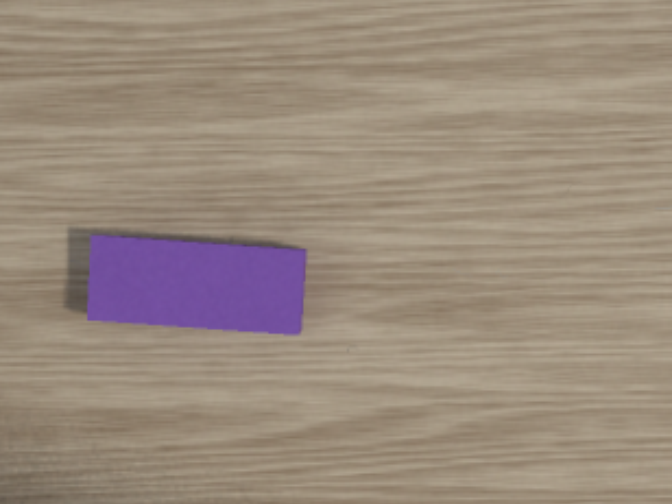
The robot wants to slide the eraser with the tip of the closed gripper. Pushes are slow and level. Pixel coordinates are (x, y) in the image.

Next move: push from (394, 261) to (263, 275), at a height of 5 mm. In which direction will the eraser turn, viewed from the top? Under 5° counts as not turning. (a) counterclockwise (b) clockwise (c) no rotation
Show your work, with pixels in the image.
In the image, it goes mostly left.
The center of mass is at (198, 284).
The push's line passes through the center of mass.
Pushing left, through the center of mass, slides it with almost no turn.
Answer: c
